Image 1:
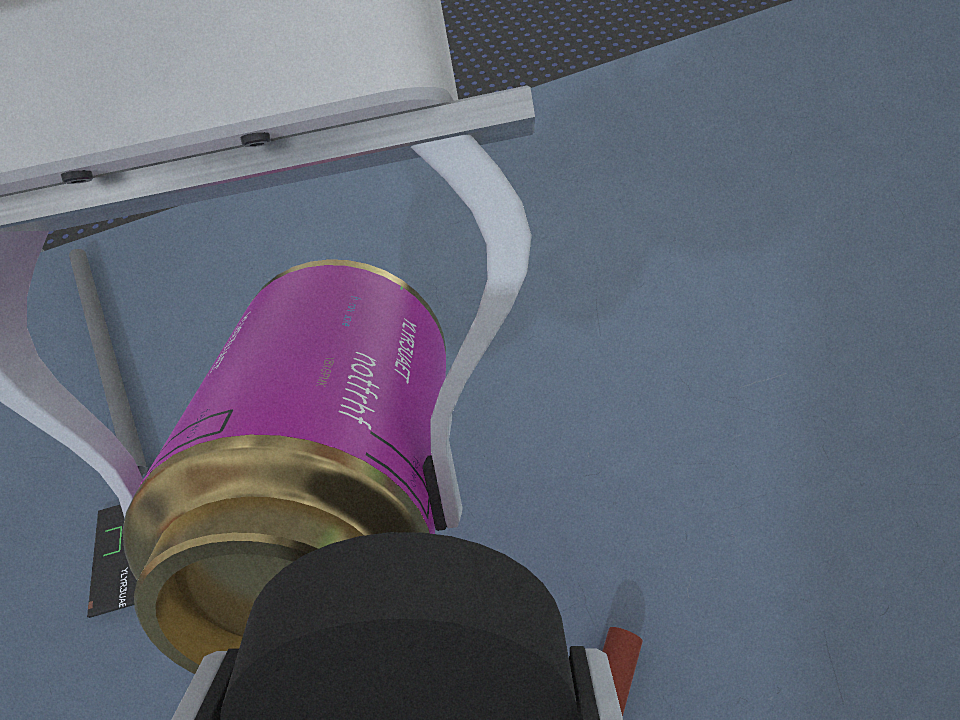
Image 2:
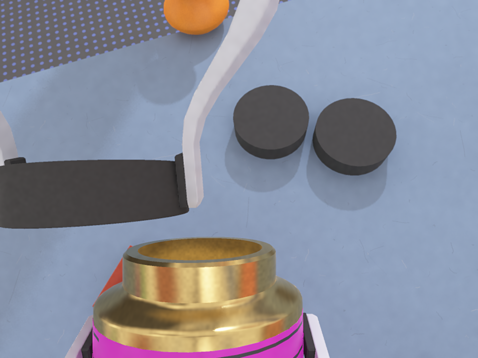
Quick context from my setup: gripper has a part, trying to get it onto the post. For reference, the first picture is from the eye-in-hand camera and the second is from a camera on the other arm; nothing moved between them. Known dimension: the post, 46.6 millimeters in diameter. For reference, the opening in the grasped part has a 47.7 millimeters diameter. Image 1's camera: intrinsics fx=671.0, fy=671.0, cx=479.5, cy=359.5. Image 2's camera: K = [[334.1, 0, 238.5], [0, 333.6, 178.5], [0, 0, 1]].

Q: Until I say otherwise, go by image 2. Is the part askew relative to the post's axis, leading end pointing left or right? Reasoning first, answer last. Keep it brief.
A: Leading end at [103, 216]
10 mm back along its center line: [101, 184]
If it were straight, that would be at [103, 184]
The difference has a component of 1.5 px left
At about 3.49 px/mm, that's 1.5 / 3.49 = 0.4 mm
Its tail end leans asin(0.4 / 10) = 2° that way, so its leading end points right
Answer: right

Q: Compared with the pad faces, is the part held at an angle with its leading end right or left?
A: right

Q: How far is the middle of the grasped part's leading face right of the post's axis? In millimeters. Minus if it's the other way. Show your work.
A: Leading end at [103, 216], post at [201, 247]
Gap along the axis ≈ 10.0 mm
Pushed straight on, it lands at [102, 249]
Its miss has a component of 98.4 px left
Scale that way ≈ 3.34 px/mm
Offset = 98.4 / 3.34 = 29.5 mm
Answer: -29.5

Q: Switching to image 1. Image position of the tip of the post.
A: [261, 624]

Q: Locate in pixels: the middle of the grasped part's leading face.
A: [407, 643]

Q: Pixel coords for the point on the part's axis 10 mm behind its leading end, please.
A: [404, 700]

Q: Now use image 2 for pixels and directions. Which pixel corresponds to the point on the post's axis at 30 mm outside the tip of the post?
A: [200, 151]

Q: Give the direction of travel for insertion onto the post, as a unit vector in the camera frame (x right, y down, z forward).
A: [0.01, 1.00, -0.03]

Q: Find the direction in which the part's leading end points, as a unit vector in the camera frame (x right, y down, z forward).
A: [0.05, 1.00, -0.01]

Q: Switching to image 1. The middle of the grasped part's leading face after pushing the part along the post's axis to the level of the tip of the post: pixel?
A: [412, 593]

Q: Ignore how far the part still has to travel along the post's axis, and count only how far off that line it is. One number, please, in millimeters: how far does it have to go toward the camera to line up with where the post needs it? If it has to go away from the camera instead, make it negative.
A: -15.1 mm

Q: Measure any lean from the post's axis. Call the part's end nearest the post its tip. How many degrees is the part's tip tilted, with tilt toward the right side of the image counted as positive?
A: -2°

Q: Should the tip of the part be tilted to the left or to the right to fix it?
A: The tip should be tilted to the right.
